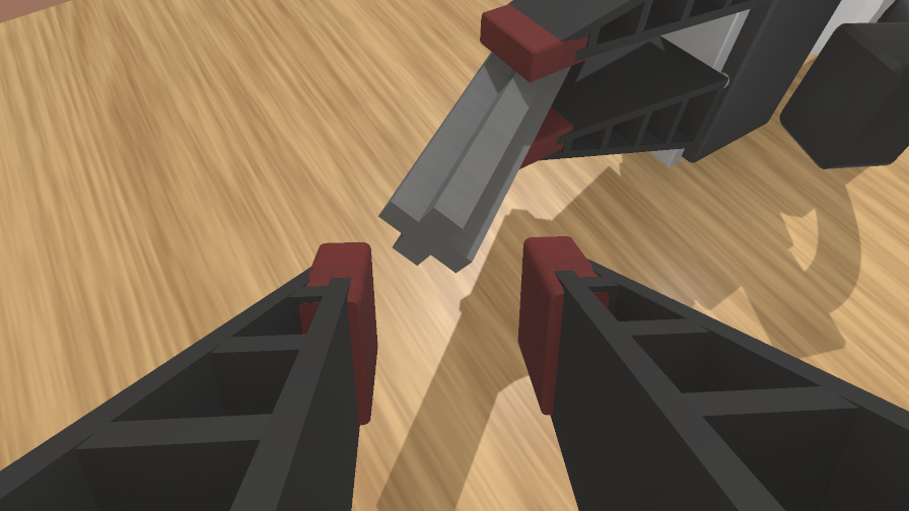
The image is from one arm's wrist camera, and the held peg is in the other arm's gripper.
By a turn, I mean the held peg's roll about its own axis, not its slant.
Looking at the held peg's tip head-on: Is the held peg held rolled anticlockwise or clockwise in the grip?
Clockwise

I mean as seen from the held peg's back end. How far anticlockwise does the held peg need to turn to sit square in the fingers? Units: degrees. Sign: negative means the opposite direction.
-31

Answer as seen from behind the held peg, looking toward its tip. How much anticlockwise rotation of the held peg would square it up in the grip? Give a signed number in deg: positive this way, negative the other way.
-31
